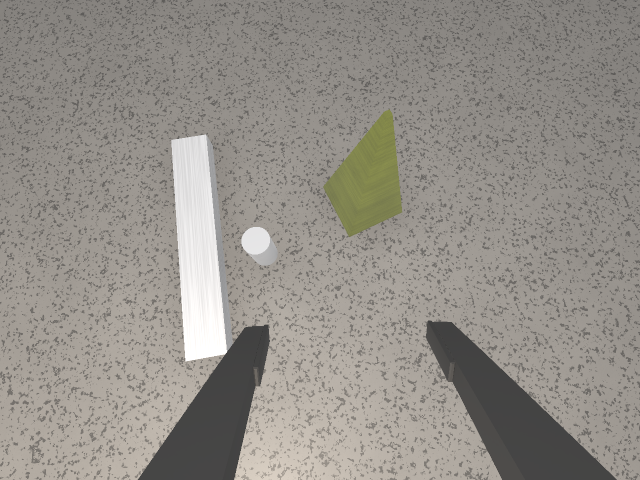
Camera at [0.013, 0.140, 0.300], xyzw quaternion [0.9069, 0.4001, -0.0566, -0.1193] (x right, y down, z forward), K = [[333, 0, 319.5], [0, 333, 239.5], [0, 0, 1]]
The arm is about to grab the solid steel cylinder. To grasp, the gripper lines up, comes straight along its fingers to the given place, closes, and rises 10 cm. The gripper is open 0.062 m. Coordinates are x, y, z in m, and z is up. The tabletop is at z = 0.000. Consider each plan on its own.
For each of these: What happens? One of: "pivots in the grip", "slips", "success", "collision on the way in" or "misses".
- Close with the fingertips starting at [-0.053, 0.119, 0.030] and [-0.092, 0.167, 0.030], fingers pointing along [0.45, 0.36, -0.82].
success
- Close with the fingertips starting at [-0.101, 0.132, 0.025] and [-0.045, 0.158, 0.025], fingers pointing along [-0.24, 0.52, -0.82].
success
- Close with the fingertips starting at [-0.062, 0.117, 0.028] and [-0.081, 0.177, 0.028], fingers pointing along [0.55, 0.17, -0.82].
success
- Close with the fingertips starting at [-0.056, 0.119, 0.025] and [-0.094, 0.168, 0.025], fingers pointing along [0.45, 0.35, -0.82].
success
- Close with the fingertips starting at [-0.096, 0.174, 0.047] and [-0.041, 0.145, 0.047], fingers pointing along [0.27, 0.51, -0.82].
slips
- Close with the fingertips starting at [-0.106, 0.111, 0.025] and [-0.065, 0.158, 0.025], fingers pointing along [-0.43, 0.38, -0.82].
success
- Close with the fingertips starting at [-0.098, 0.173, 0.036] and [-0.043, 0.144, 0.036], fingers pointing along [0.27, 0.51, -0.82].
success
